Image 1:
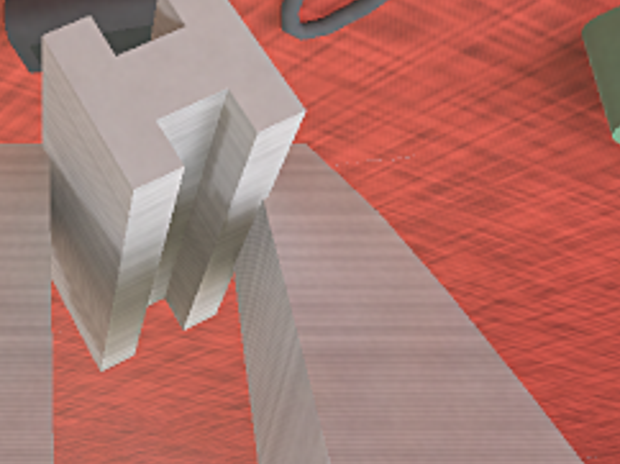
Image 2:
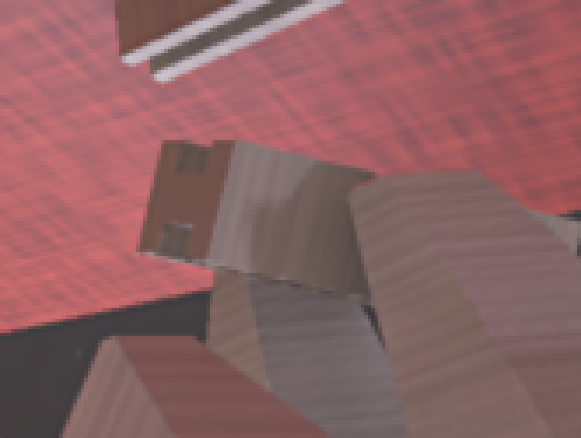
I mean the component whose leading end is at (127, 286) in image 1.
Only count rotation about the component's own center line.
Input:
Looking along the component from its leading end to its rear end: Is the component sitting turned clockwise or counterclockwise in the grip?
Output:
Clockwise
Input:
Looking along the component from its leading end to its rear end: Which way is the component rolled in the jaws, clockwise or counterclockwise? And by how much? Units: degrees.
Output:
Clockwise, 26.3°
